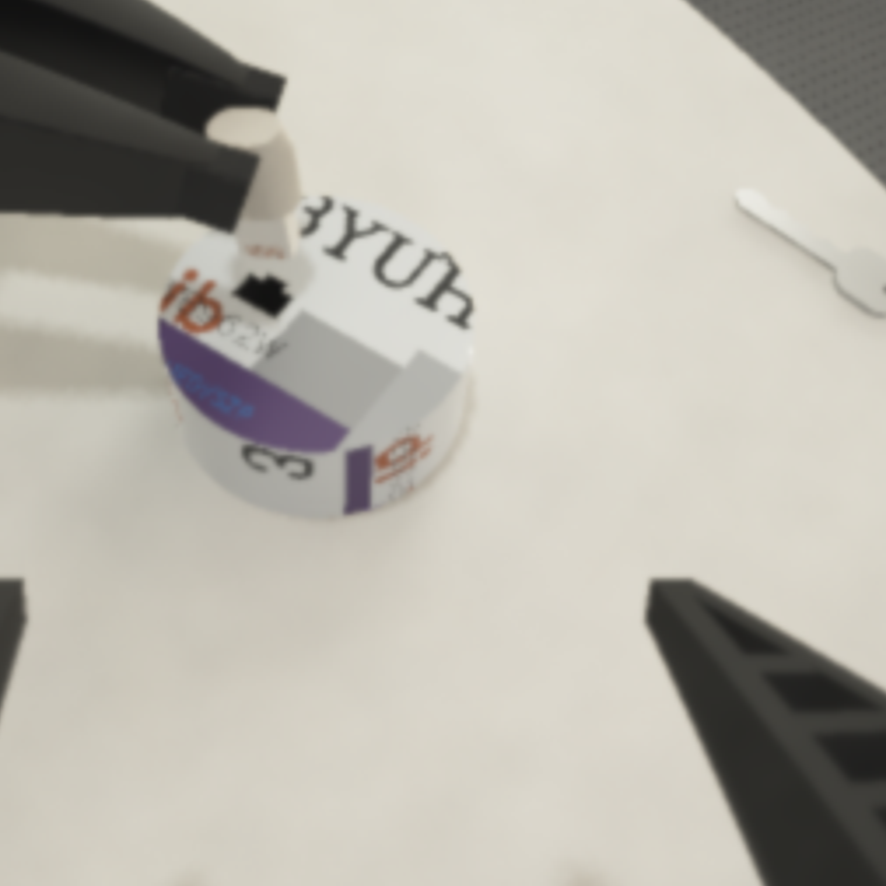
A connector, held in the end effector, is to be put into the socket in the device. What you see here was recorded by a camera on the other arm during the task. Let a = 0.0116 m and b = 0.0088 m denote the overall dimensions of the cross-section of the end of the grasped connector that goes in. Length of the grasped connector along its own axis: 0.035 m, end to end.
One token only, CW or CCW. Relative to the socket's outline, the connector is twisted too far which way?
CCW
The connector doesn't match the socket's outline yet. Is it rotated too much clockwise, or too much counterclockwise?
It's rotated too much counterclockwise.
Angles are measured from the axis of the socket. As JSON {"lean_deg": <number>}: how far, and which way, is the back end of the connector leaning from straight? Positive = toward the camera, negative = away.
{"lean_deg": -4}
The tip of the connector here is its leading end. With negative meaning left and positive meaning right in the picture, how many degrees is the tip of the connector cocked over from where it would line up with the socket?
5°
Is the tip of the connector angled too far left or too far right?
Too far right
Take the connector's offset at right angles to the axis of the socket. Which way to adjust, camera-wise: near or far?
Near.
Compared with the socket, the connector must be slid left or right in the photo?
Left
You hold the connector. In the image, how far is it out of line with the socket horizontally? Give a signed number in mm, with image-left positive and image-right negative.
-2.5 mm
